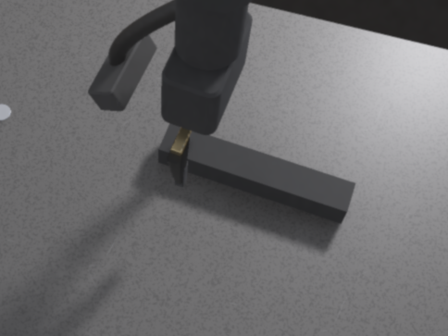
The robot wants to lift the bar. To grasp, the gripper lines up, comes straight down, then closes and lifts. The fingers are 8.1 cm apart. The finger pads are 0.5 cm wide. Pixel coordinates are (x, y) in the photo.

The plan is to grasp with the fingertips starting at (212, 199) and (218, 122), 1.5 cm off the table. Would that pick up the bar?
Yes.
